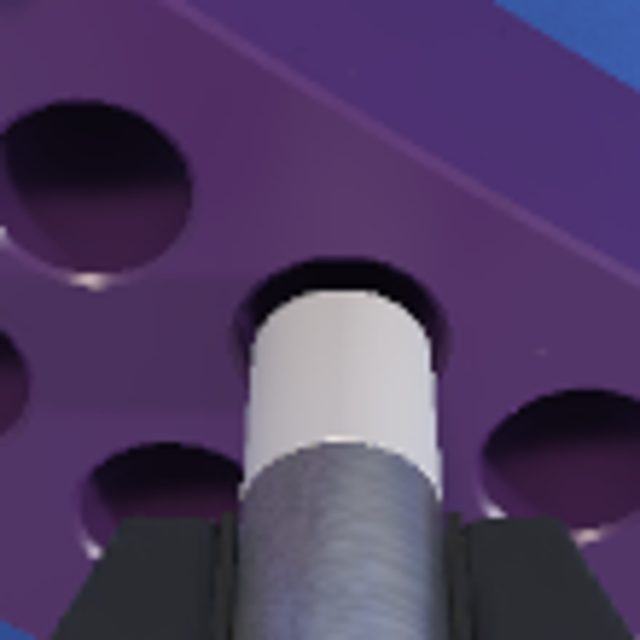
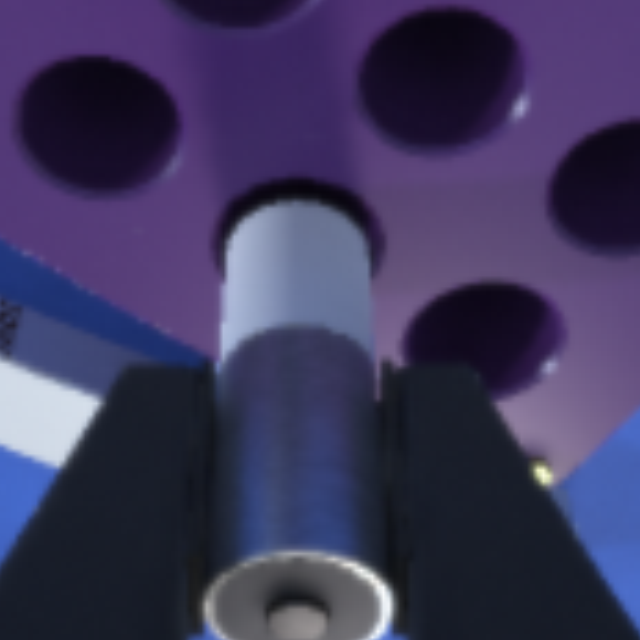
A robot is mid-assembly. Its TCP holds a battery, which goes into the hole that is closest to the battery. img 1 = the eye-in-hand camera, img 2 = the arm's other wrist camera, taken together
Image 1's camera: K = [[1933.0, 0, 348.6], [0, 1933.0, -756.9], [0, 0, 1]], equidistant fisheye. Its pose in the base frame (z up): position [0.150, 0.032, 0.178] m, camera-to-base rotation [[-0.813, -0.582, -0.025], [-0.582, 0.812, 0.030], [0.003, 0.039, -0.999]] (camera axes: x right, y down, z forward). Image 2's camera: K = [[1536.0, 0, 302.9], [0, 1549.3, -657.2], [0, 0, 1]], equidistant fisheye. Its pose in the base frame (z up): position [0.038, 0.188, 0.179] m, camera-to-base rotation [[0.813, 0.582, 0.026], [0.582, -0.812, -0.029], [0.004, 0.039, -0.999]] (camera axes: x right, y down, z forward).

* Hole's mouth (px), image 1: [340, 343]
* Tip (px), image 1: [341, 357]
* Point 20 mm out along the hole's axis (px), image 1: [340, 491]
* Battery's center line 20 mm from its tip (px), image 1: [341, 507]
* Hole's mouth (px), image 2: [298, 246]
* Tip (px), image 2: [297, 254]
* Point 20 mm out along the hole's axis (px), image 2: [298, 365]
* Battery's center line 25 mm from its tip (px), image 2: [297, 410]
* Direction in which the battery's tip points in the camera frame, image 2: [0.00, -0.04, 1.00]
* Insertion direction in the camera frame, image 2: [0.00, -0.04, 1.00]
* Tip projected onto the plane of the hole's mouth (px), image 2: [297, 245]
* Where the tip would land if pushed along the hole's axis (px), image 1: [341, 345]
